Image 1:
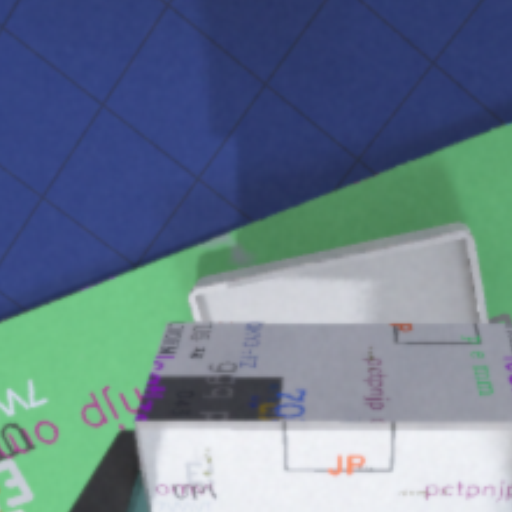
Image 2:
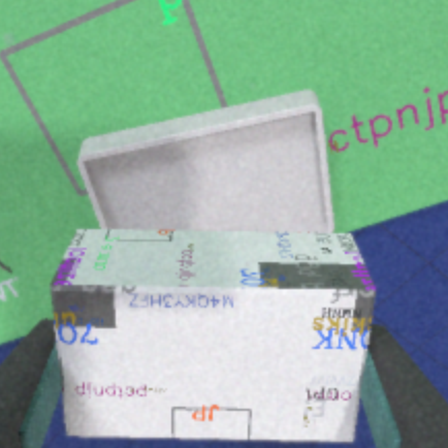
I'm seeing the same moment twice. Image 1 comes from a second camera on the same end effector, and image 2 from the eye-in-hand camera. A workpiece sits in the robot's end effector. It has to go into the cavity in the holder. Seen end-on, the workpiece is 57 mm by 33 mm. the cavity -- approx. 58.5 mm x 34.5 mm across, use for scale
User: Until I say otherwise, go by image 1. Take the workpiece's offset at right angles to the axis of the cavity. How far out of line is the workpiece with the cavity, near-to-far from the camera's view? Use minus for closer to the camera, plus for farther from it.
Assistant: -2.4 mm

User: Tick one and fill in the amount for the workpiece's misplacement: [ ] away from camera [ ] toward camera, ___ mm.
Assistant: Toward camera, 2.4 mm

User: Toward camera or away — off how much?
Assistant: 2.4 mm toward the camera.

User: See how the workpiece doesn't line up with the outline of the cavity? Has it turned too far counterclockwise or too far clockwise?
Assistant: clockwise

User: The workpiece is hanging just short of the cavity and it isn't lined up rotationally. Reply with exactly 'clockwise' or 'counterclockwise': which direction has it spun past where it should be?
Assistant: clockwise

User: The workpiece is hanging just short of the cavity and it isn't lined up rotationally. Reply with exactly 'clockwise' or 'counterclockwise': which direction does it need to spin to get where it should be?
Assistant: counterclockwise

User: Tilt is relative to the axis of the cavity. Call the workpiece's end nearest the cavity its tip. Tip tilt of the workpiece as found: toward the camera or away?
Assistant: As found, the tip is tilted 12° toward the camera.

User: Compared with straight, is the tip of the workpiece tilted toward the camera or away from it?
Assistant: The tip is tilted 12° toward the camera.

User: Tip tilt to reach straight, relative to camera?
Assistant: 12° away from the camera.

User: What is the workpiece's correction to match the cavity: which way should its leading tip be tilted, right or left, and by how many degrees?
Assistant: Right, 3 degrees
